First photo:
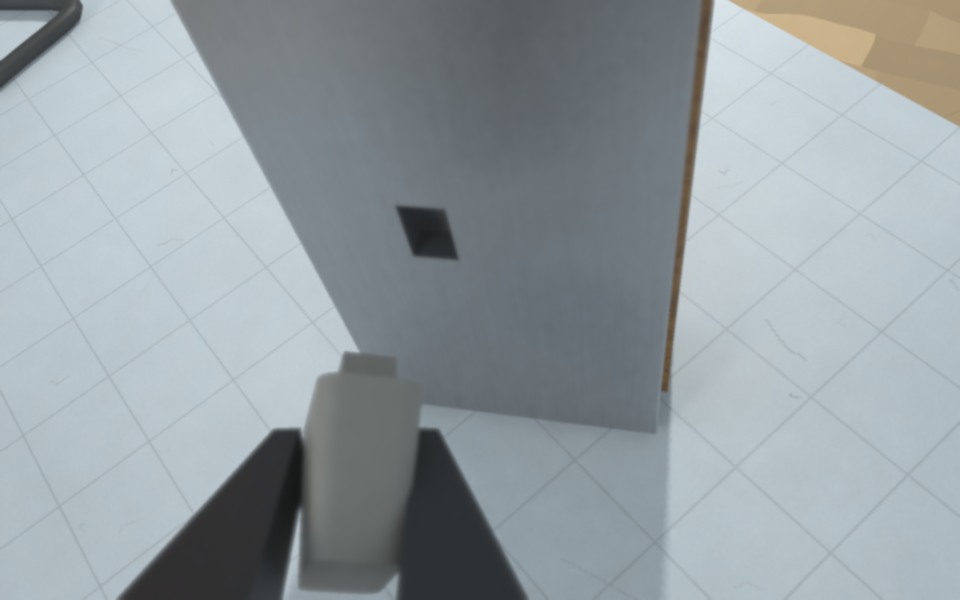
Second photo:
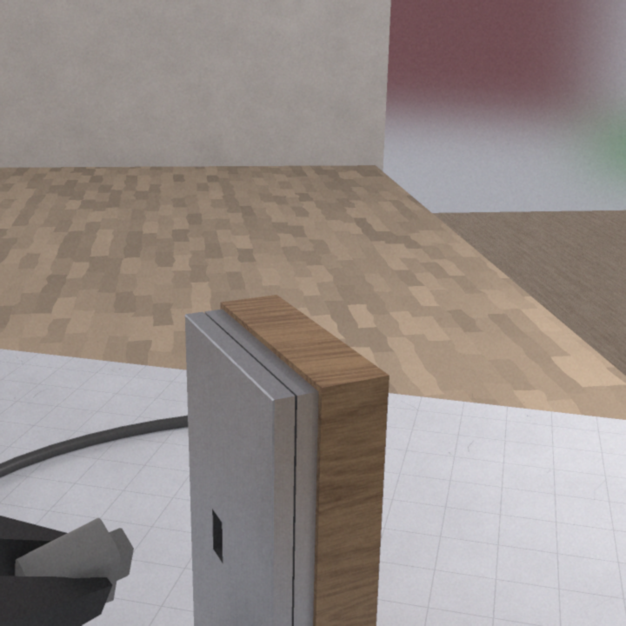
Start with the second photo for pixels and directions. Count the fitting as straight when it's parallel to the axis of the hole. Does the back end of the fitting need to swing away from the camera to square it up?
Yes
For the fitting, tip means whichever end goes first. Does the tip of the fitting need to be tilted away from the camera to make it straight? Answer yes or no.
no
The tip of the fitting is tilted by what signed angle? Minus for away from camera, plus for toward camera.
-8°
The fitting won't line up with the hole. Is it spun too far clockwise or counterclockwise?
It's spun 24° too far clockwise.
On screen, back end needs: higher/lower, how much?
Higher, 9°
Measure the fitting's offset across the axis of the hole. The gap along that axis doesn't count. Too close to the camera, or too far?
Too far.
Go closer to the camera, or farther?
Closer.
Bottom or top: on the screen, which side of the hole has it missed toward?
top
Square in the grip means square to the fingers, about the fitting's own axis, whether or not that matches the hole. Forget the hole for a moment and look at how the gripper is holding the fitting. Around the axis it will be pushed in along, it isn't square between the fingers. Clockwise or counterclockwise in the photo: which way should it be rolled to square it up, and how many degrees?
counterclockwise, 16 degrees
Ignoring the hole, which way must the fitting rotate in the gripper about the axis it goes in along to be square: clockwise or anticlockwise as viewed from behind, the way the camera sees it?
anticlockwise
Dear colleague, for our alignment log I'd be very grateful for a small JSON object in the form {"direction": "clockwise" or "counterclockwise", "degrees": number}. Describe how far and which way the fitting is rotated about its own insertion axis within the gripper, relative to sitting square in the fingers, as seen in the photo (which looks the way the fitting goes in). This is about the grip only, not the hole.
{"direction": "clockwise", "degrees": 16}
